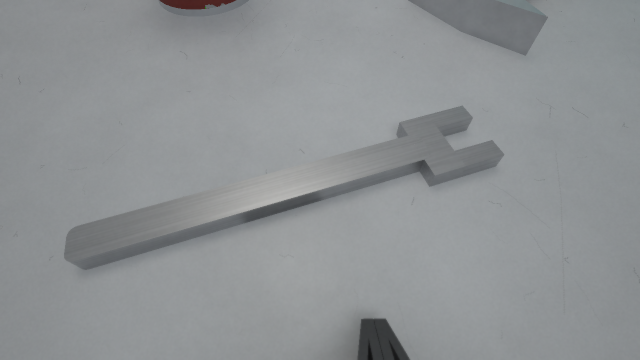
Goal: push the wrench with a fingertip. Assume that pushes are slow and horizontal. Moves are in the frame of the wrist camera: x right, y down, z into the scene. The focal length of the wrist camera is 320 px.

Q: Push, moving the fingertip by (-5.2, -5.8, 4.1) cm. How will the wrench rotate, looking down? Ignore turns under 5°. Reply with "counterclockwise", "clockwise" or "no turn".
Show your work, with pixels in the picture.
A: The push goes from (373, 331) to (243, 162).
In the picture, it goes mostly up.
The center of mass is at (316, 181).
The push's line passes left of the center of mass.
Pushing up, left of the center of mass, turns it clockwise.
Answer: clockwise

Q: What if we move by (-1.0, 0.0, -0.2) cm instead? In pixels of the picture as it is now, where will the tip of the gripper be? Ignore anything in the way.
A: (341, 334)

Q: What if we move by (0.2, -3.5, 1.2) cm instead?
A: (372, 220)
